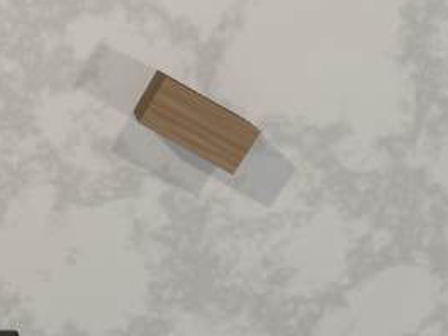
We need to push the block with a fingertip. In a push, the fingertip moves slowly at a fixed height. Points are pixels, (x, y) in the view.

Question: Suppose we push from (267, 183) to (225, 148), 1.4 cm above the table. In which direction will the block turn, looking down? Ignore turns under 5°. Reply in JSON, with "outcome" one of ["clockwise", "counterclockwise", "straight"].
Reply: {"outcome": "straight"}
